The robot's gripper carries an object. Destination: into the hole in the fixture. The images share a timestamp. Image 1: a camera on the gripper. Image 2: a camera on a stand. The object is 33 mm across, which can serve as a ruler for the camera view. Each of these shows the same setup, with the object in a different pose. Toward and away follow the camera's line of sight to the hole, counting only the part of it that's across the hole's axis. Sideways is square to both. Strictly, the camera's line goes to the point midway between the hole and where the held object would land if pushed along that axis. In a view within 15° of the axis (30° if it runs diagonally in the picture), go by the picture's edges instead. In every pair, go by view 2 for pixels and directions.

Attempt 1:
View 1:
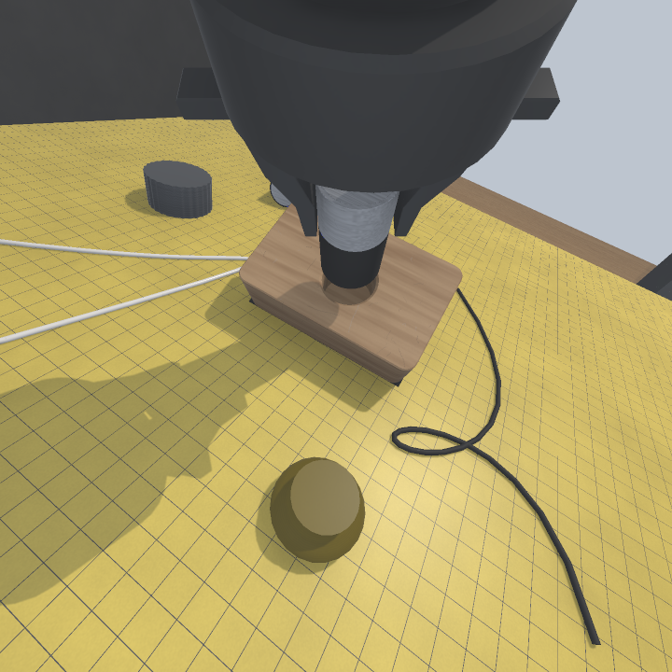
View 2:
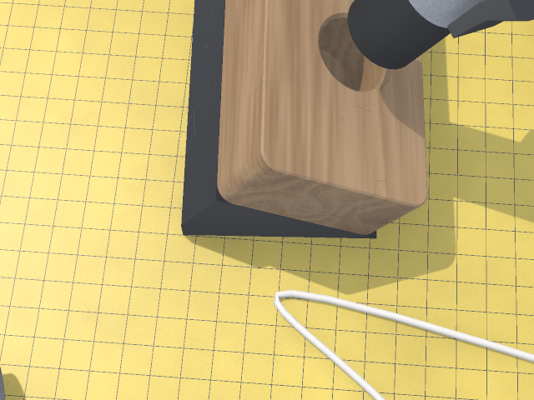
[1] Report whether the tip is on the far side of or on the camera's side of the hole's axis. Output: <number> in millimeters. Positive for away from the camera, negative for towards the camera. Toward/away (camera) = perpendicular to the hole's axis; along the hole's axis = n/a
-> 0.0
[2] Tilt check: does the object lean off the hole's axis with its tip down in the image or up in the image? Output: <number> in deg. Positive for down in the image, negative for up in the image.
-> 0
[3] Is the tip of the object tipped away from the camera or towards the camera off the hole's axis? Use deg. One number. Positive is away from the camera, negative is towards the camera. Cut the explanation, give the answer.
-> 0
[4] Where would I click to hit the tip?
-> (381, 31)

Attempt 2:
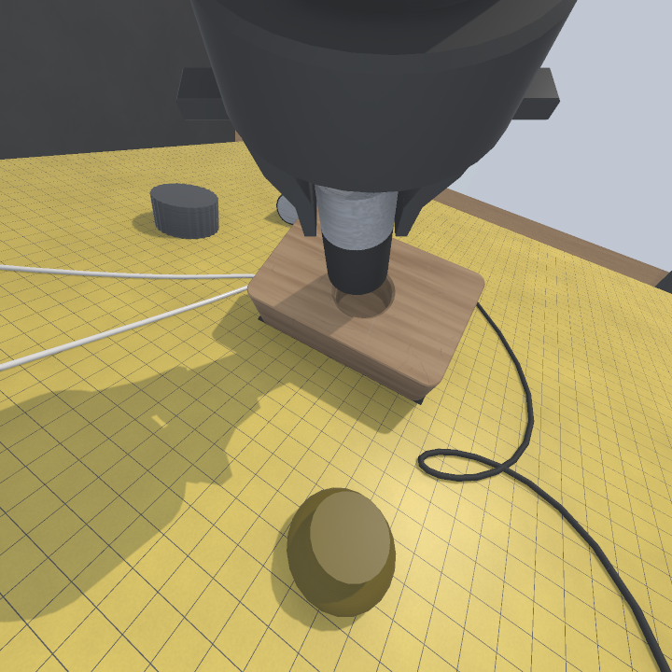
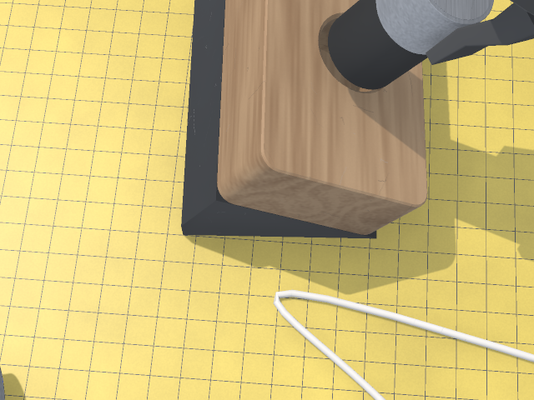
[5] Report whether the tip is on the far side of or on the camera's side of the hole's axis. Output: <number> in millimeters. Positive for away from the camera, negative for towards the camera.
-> -7.3
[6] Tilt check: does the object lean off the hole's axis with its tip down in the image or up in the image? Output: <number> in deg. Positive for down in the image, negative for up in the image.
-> -1
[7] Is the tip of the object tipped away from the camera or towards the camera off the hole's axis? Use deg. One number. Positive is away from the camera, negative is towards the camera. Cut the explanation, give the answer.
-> 4
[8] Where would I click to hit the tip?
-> (363, 51)

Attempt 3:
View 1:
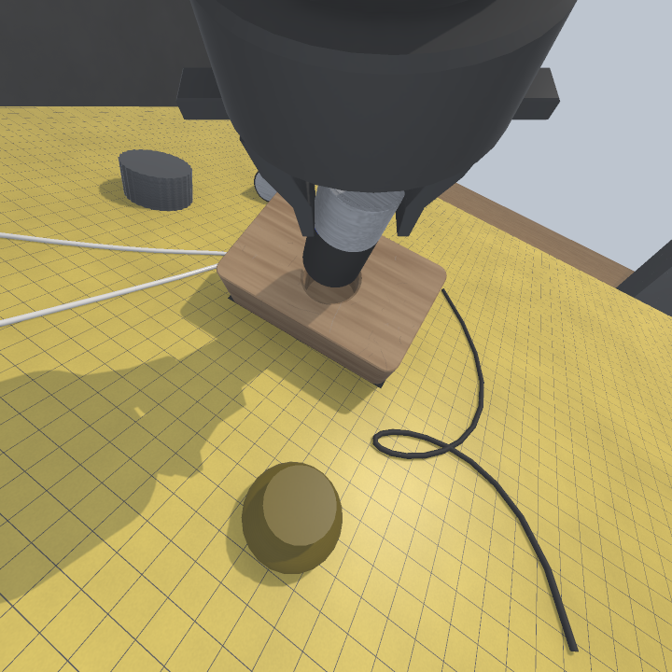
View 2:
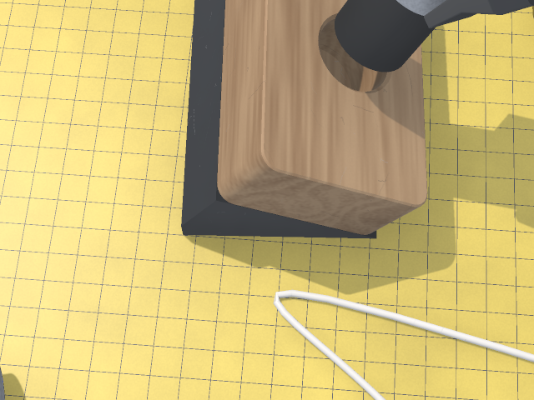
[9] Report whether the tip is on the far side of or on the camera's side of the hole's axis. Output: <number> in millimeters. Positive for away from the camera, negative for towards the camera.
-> -2.2
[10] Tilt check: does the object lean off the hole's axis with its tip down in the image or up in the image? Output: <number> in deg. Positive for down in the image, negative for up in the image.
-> 9
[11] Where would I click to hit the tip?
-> (370, 38)

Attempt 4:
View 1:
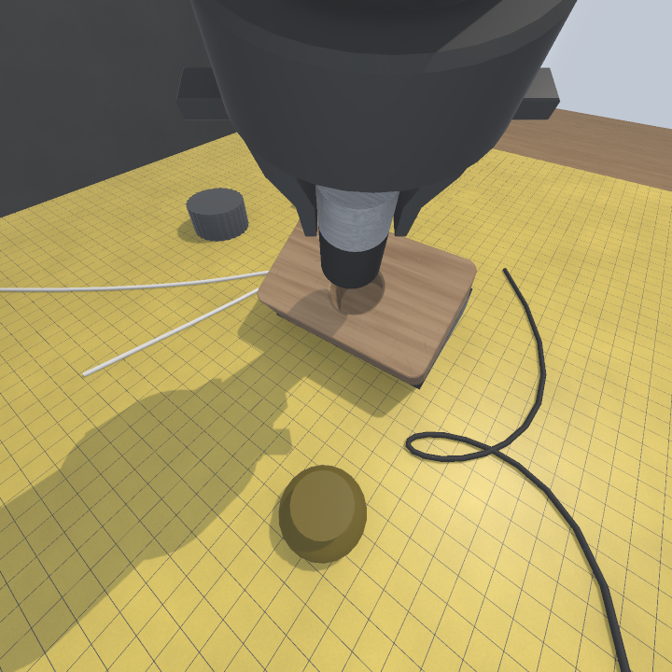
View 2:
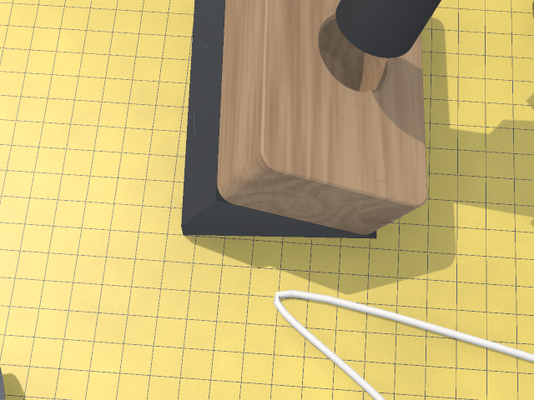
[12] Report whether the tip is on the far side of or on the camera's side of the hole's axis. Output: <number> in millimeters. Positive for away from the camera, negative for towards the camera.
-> -5.0
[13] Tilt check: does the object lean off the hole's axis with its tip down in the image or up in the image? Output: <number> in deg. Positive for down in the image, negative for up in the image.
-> 16
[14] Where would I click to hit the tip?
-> (374, 26)
